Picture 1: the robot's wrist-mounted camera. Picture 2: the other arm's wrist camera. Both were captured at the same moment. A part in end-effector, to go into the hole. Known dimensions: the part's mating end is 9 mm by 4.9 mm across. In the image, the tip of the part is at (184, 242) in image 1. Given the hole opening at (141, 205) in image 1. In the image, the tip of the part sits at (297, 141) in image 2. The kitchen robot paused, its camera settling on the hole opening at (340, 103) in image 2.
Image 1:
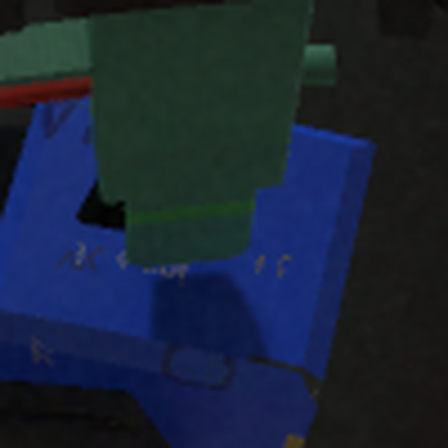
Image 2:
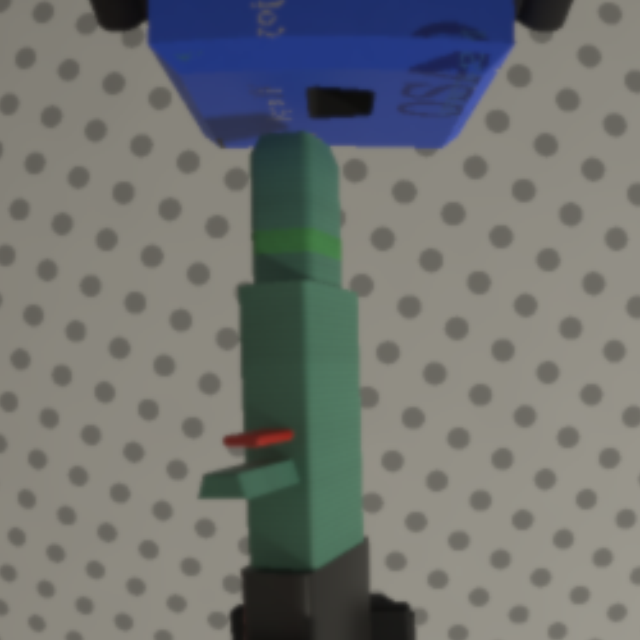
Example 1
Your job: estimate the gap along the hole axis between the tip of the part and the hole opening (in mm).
2.2 mm

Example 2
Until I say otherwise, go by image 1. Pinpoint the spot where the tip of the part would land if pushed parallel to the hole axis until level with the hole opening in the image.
(182, 254)

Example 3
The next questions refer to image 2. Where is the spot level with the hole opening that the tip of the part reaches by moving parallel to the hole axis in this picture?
(297, 117)

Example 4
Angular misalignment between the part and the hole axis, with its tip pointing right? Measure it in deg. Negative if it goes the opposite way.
-2

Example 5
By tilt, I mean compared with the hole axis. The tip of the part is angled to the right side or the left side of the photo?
It is angled to the left side.

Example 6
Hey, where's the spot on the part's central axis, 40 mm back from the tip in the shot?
(311, 613)

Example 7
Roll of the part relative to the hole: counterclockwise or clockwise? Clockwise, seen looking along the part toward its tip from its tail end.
counterclockwise

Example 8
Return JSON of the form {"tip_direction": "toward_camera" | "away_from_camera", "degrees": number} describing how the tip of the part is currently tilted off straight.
{"tip_direction": "away_from_camera", "degrees": 2}

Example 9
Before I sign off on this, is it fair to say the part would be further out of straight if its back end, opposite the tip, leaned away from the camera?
No

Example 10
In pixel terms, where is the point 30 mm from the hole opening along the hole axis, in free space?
(340, 477)

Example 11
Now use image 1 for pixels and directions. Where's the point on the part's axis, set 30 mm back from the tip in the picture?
(194, 11)

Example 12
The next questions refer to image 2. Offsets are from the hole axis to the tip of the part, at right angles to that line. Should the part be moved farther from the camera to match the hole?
No

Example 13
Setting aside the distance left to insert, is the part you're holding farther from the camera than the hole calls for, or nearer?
Farther

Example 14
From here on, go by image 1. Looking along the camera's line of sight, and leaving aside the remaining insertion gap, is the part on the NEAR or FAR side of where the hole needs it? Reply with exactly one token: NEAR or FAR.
NEAR

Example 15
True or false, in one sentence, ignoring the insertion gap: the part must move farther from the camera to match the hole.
True, it must move farther from the camera.
